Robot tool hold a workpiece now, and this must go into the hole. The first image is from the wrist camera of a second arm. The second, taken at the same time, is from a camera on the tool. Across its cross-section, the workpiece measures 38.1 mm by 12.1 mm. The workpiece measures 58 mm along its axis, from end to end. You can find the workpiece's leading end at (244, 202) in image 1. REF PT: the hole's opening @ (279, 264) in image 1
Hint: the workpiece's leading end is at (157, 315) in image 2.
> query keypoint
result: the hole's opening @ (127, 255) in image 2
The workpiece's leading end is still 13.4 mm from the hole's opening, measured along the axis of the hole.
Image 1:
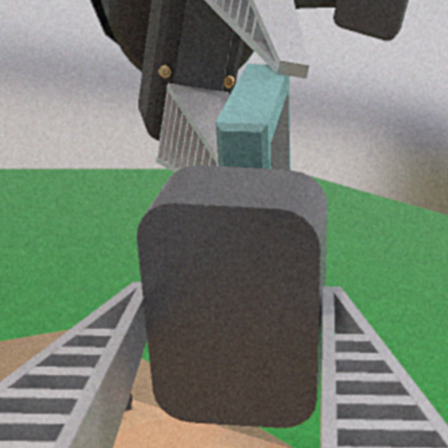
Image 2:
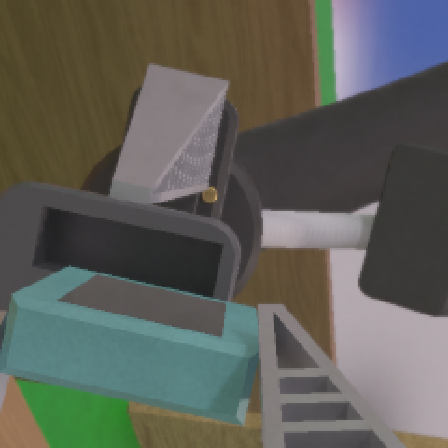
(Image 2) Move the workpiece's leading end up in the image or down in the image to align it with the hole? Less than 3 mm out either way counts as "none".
up
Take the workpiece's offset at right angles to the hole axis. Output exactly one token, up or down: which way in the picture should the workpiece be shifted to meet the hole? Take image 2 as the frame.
up
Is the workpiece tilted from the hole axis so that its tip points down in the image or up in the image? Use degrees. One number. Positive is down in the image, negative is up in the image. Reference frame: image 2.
-1
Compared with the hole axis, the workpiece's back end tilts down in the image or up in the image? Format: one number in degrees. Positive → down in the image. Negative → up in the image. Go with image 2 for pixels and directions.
1
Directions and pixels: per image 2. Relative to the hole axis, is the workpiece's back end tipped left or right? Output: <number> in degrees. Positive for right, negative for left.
1
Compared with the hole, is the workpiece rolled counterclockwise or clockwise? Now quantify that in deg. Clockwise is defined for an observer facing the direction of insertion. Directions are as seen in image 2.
clockwise, 1°
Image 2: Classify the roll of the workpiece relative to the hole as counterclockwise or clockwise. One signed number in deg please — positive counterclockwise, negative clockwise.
-1
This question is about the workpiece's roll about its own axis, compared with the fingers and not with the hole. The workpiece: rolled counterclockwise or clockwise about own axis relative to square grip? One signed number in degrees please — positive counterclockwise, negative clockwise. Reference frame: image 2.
-14
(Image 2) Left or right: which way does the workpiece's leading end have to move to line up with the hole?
left
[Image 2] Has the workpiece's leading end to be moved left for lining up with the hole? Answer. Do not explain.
yes
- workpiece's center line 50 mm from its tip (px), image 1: (267, 135)
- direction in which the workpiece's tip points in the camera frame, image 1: [-0.03, 0.52, -0.85]
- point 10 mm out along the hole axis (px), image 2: (122, 257)
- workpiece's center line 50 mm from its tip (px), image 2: (133, 354)
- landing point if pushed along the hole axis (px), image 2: (162, 309)
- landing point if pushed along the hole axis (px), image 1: (235, 224)
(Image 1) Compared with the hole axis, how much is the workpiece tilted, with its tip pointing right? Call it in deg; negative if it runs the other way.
1
